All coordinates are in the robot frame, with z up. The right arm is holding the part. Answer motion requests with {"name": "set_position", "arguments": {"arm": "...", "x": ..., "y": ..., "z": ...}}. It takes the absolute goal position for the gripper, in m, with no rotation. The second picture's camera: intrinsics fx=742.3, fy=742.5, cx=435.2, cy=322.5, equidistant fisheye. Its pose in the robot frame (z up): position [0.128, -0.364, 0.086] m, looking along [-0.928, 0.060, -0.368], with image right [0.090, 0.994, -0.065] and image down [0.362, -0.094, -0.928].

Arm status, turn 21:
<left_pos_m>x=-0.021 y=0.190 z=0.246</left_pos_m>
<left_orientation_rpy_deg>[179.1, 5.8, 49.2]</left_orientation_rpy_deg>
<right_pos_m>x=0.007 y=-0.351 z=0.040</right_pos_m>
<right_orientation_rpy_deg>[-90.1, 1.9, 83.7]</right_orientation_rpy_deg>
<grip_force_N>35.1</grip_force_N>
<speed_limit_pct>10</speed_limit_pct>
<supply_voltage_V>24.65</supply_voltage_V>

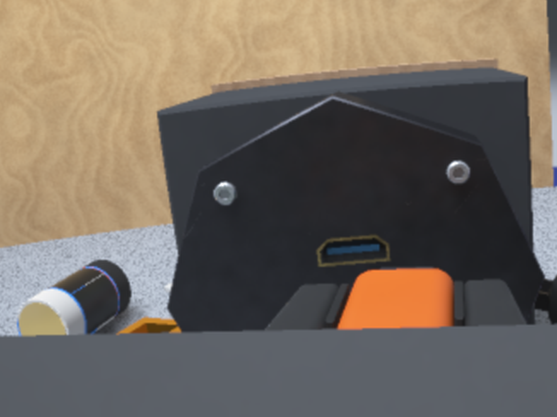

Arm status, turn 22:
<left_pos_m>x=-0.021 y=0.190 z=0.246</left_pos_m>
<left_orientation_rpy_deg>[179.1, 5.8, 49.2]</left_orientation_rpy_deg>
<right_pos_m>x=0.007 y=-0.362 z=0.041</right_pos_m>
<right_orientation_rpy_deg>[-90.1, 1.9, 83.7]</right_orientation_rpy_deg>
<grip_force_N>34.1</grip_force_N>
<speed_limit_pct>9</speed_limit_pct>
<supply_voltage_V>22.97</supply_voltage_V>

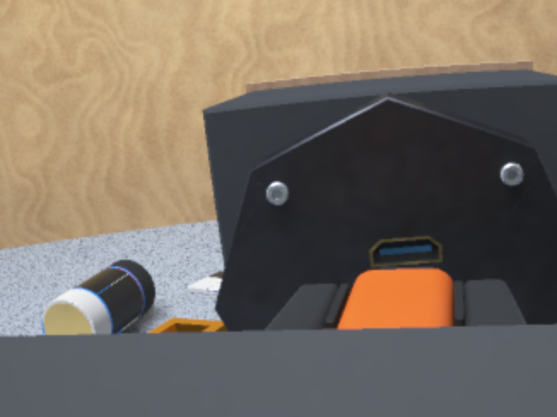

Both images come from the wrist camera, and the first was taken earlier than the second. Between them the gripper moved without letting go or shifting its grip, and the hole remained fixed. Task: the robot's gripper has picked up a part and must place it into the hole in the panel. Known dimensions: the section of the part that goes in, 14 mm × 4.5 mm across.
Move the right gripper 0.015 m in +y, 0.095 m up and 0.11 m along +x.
{"name": "set_position", "arguments": {"arm": "right", "x": 0.117, "y": -0.347, "z": 0.136}}
